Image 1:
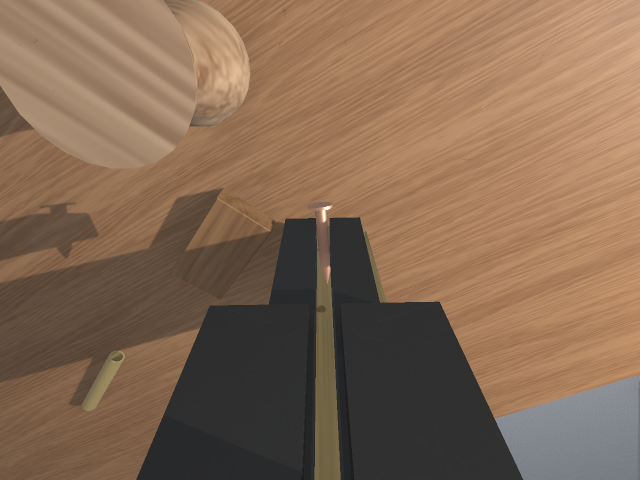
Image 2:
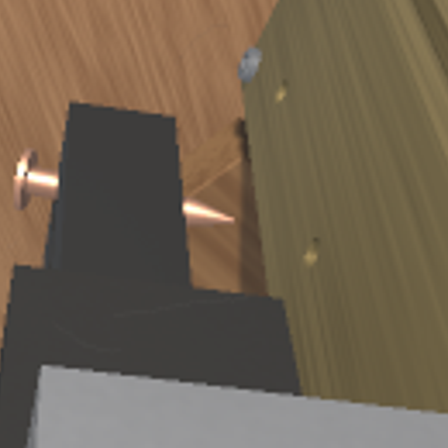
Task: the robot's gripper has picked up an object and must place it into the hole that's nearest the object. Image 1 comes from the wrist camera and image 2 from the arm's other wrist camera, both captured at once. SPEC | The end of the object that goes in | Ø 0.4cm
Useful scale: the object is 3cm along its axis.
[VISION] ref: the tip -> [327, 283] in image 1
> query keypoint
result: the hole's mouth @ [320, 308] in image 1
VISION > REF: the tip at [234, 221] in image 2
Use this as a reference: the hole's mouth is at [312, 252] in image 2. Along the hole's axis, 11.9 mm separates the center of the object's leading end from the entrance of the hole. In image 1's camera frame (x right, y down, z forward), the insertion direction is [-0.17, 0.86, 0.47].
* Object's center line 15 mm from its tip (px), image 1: [323, 245]
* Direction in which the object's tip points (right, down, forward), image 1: [0.09, 0.94, 0.32]
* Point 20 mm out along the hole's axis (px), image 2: [177, 208]
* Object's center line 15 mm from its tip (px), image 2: [126, 199]
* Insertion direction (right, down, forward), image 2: [0.94, 0.31, 0.17]
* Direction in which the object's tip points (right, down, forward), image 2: [0.97, 0.20, -0.12]
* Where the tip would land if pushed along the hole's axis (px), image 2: [313, 247]
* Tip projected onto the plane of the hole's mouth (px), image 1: [321, 307]

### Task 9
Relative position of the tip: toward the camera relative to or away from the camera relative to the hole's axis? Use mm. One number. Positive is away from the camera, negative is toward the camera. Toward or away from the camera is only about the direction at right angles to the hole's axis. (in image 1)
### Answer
0.7

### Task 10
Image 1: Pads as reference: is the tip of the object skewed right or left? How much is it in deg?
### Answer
Right, 3.8°

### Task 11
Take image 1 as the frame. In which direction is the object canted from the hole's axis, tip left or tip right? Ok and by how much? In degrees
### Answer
Right, 16.1°

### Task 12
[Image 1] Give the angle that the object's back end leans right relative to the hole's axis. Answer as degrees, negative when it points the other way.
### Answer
-16.1

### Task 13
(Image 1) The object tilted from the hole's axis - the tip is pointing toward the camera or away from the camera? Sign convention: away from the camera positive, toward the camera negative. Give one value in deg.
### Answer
-7.8

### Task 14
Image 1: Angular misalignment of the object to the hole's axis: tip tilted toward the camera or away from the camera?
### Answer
Toward

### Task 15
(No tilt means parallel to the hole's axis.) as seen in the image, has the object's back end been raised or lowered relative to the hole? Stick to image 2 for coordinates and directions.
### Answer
it's been lowered.

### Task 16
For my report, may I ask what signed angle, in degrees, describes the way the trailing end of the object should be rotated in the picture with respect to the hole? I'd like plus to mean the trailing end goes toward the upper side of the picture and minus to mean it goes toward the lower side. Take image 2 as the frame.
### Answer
+7.1°

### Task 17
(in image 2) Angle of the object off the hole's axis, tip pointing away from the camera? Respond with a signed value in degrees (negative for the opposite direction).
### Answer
-16.4
